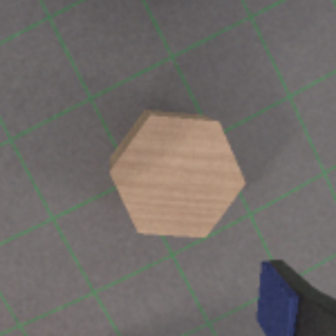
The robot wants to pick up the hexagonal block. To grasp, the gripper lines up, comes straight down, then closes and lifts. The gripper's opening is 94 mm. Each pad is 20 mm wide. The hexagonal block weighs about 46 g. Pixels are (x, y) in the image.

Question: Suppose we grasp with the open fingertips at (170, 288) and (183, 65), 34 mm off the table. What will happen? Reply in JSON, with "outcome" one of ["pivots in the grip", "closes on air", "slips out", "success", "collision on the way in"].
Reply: {"outcome": "success"}
